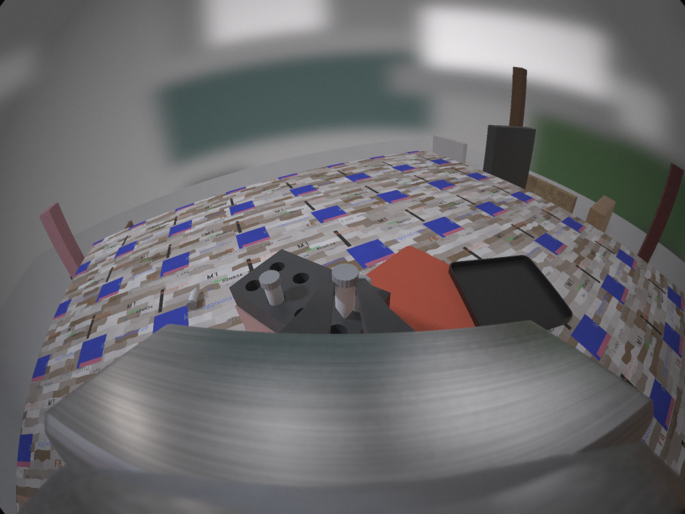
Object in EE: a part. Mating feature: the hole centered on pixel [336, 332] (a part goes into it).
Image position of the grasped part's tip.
(345, 316)
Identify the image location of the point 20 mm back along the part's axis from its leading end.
(345, 295)
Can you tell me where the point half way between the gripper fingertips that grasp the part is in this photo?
(345, 281)
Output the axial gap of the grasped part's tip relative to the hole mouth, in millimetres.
2.3
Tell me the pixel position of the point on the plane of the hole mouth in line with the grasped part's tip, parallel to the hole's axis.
(345, 318)
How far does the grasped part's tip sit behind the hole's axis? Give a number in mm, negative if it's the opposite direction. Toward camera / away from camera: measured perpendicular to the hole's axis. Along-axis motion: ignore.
10.9
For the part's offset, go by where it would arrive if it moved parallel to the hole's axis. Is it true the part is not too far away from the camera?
No
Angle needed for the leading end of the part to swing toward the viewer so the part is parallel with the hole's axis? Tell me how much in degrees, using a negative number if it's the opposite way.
1.0
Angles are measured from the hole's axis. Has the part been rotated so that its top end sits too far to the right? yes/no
yes
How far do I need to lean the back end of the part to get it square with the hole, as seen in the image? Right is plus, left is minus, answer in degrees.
-3.4°
